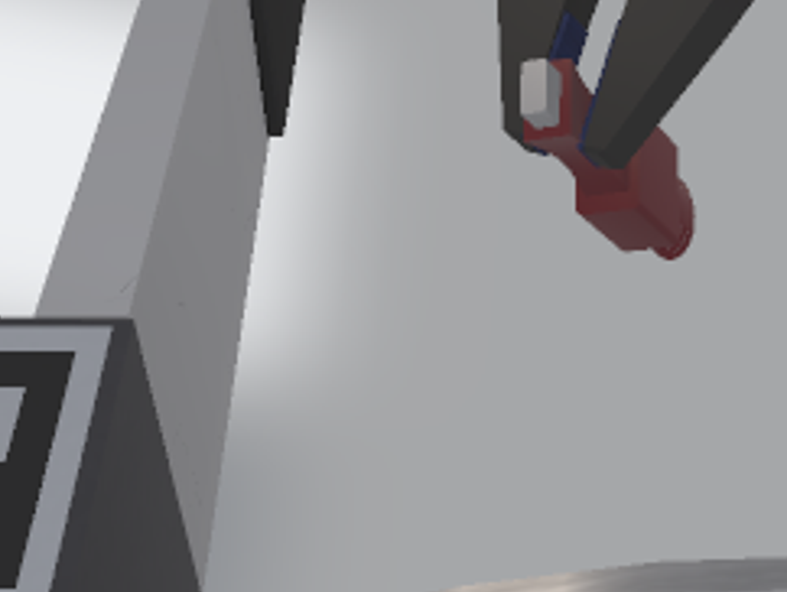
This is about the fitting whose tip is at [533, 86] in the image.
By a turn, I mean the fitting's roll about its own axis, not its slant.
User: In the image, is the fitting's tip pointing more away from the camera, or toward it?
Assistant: Toward
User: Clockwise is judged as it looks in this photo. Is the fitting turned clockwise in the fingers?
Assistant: No
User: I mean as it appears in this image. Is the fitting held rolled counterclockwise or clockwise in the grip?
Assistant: Counterclockwise
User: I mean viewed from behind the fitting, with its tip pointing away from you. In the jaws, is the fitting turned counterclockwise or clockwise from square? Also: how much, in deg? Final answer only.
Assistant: Clockwise, 19°
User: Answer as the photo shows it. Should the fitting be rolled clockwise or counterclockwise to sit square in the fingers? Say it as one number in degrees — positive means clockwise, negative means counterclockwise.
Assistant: 19
